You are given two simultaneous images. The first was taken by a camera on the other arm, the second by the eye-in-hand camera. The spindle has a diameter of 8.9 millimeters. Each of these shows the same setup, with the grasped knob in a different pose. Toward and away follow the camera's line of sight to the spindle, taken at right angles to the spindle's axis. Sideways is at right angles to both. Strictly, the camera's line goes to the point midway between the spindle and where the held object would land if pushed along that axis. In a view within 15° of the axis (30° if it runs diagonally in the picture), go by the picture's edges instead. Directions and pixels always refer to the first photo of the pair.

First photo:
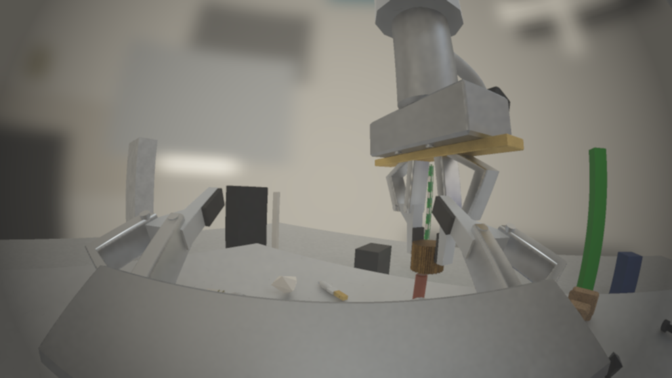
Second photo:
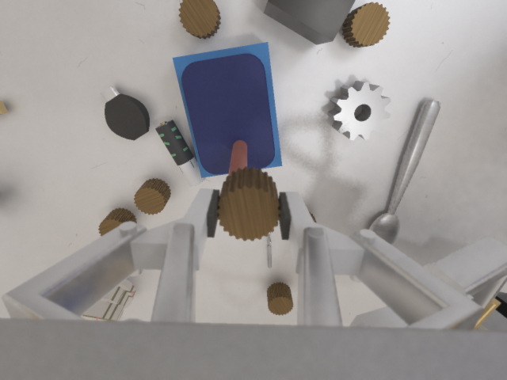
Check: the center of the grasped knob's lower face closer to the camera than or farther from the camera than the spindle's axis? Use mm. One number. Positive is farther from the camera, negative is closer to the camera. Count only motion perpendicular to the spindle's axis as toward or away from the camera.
-4.5

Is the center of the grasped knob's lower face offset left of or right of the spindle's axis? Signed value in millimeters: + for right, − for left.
+3.1

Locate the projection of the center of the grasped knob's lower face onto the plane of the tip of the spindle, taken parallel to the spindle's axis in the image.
(425, 276)

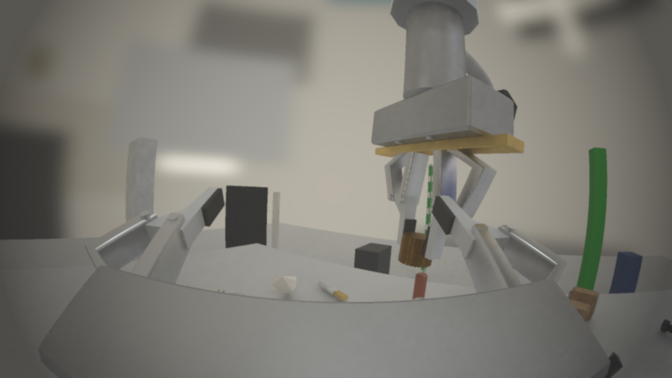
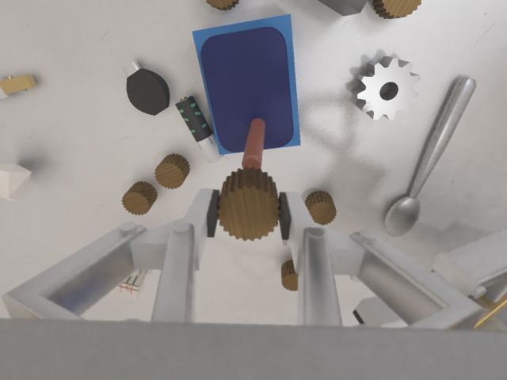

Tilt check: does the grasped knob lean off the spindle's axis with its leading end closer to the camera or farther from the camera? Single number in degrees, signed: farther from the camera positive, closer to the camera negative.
+0.9

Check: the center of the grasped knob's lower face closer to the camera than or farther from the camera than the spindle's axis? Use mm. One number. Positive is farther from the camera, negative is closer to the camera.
-5.2

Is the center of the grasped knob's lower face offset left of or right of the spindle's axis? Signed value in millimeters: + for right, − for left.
-6.2

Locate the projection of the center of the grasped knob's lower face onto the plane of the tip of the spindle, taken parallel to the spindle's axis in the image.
(412, 275)
